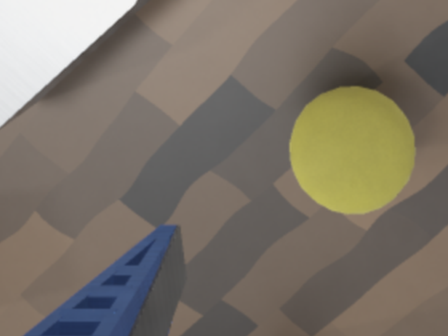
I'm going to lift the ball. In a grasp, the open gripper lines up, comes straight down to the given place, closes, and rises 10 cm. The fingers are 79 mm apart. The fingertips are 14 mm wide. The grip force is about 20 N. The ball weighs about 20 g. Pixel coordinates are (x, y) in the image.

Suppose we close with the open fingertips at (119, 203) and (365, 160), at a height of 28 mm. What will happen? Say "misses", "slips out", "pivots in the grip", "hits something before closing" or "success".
hits something before closing
